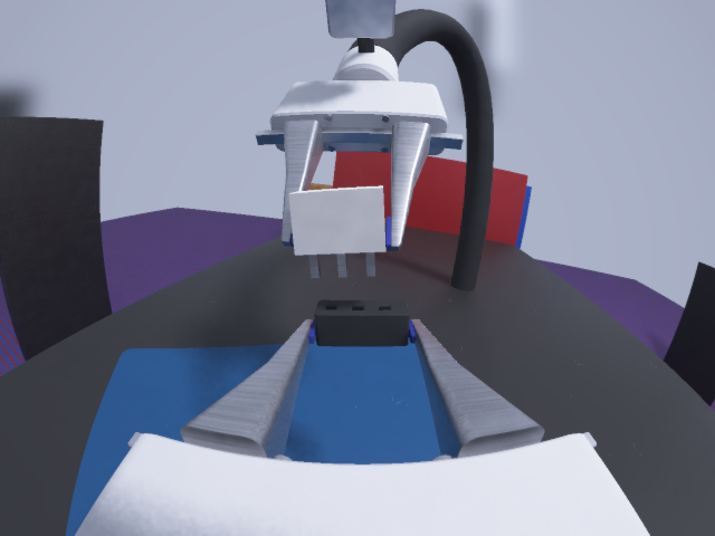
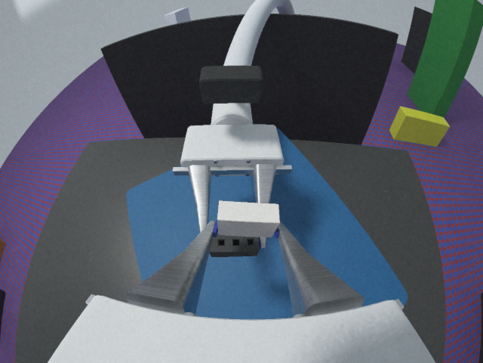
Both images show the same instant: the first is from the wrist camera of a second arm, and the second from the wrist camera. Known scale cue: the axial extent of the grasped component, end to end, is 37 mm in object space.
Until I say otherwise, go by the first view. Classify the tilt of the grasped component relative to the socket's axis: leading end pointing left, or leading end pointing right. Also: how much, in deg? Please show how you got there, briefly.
Leading end at (343, 275)
30 mm back along its center line: (338, 205)
If it were straight, that would be at (342, 205)
The difference has a component of 4.0 px left
At about 2.46 px/mm, that's 4.0 / 2.46 = 1.6 mm
Its back end leans asin(1.6 / 30) = 3° that way, so its leading end points right
=> Right, 3 degrees
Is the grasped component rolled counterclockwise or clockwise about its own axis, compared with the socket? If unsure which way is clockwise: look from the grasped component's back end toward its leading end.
Clockwise
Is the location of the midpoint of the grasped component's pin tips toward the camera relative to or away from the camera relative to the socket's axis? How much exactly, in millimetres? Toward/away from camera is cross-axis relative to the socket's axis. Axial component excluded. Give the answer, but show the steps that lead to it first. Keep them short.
The first view: leading end at (343, 275), socket at (357, 307)
The second view: leading end at (243, 233), socket at (236, 242)
Let g be the gap along the axis, d the offset away from the first view's camera, and s the offset to the right in the first view
s ≈ -6.0 mm
In the first view it looks 13.4 mm out along the axis: 0.91 g + 0.41 d + 0.01 s = 13.4
In the second view it looks 6.4 mm out along the axis: 0.31 g - 0.95 d - 0.06 s = 6.4
Solving: g = 15.4 mm, d = -1.3 mm
=> Toward, 1.3 mm
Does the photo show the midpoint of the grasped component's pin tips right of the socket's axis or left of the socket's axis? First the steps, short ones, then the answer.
Leading end at (343, 275), socket at (357, 307)
Gap along the axis ≈ 15.4 mm
Pushed straight in, it lands at (344, 308)
Its miss has a component of 13.5 px left
Scale that way ≈ 2.23 px/mm
Offset = 13.5 / 2.23 = 6.1 mm
=> Left
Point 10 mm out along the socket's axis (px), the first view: (357, 286)
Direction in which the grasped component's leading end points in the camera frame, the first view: [0.05, 0.96, 0.28]
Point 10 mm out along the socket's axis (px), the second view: (236, 238)
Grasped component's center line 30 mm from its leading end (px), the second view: (248, 216)
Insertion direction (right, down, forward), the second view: [-0.03, 0.59, 0.81]
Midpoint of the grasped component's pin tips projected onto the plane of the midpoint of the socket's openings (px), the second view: (243, 240)
